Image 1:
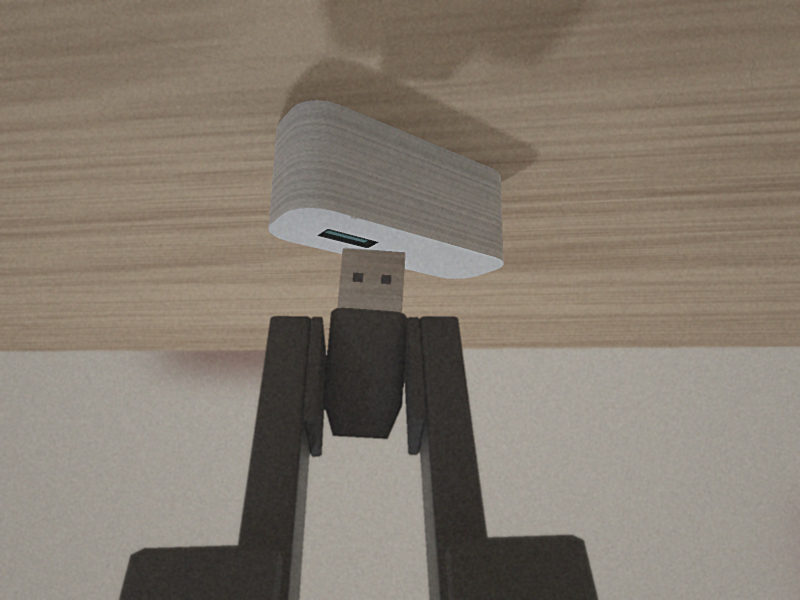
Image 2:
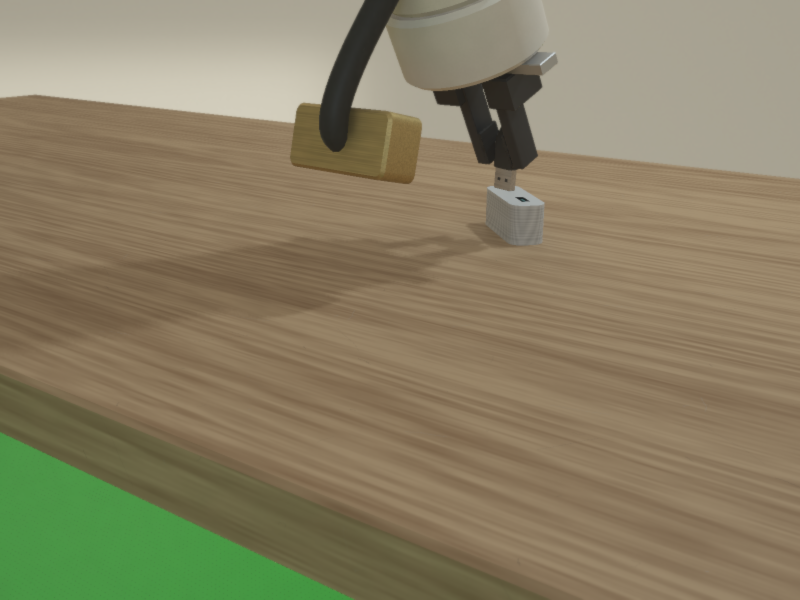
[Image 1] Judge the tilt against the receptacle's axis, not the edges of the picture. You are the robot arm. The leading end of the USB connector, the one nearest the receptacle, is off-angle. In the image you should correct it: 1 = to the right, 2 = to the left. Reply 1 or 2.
2
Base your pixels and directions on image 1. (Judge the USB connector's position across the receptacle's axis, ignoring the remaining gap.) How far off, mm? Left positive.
-5 mm
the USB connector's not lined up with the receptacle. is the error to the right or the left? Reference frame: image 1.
to the right
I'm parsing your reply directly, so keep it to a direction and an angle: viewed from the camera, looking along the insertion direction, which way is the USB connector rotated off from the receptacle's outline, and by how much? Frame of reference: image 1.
counterclockwise 31°
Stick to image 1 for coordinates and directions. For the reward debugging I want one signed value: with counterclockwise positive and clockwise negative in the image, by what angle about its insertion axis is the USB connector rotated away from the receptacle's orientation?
31°
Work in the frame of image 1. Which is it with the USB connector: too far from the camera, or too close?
Too close to the camera, 10 mm.
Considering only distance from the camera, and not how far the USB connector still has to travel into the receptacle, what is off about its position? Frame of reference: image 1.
It is too close to the camera
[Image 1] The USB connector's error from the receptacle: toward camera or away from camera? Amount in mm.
Toward camera, 10 mm.
